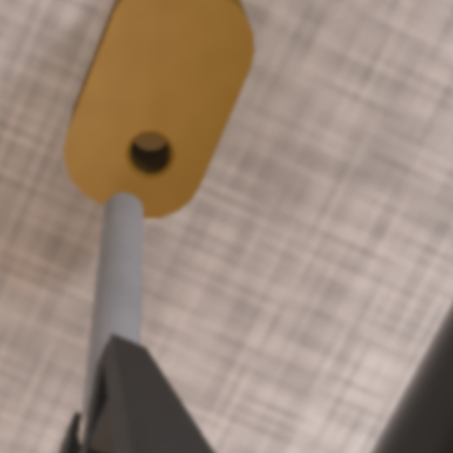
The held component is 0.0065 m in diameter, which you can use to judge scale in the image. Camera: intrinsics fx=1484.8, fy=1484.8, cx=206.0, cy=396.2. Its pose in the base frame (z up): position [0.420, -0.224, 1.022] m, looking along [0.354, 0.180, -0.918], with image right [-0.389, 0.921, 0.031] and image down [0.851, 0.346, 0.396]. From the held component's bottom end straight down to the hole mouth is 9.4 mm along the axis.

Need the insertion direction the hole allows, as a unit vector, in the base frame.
[0.00, 0.00, -1.00]
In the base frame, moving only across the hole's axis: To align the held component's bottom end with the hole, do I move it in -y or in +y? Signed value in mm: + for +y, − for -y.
1.3
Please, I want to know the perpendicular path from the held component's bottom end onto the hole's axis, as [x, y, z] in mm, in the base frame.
[-8.2, 1.3, 0.0]
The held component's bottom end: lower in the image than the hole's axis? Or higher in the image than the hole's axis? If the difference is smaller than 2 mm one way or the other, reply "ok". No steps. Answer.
lower
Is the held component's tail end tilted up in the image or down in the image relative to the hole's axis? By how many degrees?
0 degrees
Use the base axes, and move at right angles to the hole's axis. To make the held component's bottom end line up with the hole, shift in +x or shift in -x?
-x
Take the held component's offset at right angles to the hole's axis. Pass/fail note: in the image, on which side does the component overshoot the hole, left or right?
Left
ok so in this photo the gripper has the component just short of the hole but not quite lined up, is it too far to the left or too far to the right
too far to the left
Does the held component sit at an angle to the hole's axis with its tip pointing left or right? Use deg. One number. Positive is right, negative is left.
0
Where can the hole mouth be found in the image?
(150, 154)
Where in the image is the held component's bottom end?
(123, 212)
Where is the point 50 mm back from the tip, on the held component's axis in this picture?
(116, 318)
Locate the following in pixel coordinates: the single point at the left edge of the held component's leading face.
(103, 212)
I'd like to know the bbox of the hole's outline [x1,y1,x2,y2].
[129, 134, 170, 174]
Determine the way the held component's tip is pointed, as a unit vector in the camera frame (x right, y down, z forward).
[-0.03, -0.39, 0.92]
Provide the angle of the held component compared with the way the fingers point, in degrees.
0 degrees
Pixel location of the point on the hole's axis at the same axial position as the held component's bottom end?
(150, 169)
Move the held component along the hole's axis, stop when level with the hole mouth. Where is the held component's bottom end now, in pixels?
(124, 196)
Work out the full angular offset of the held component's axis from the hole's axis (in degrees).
0 degrees
